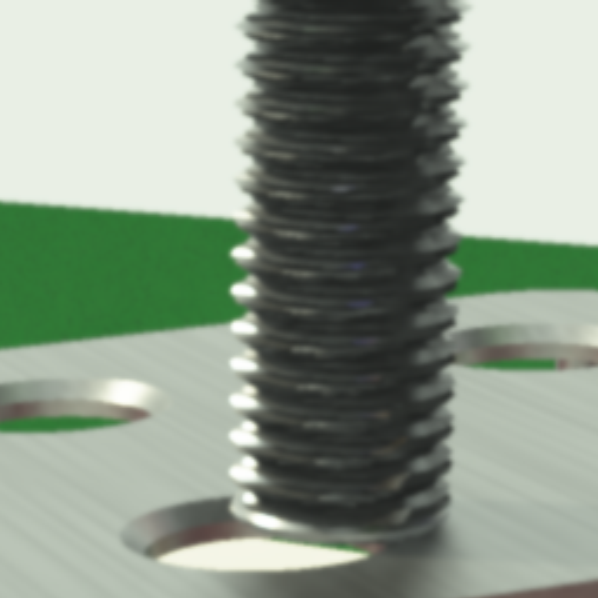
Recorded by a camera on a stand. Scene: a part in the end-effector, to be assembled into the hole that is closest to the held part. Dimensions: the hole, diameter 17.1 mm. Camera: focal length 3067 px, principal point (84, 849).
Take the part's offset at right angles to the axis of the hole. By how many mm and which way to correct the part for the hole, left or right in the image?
5 mm left
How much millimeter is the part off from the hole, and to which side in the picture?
5 mm to the right
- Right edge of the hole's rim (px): (385, 527)
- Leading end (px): (340, 516)
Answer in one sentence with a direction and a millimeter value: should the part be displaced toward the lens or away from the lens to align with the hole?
It should be displaced 2 mm toward the lens.
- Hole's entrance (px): (263, 530)
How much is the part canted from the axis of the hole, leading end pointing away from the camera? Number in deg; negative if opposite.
1
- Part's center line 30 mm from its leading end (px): (351, 83)
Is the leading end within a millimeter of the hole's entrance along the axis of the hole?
Yes
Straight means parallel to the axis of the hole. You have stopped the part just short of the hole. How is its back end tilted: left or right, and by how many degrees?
Right, 2°
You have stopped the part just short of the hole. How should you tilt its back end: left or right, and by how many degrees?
Left, 2°
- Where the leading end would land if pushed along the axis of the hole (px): (340, 522)
